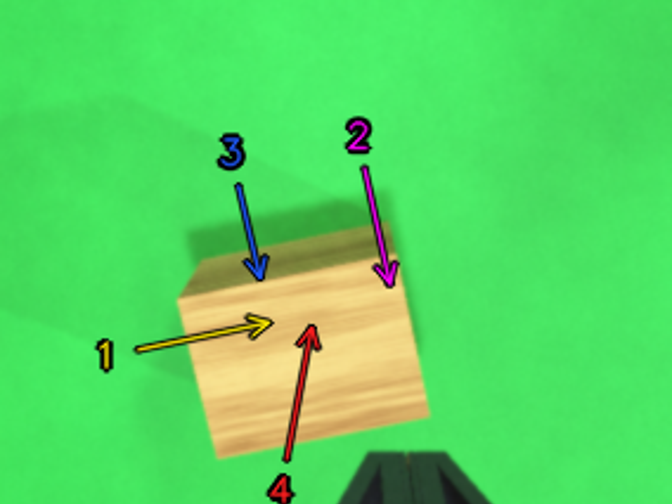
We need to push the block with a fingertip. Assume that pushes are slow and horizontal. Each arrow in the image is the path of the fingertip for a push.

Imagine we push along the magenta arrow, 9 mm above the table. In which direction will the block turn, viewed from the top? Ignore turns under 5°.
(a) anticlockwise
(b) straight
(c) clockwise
c
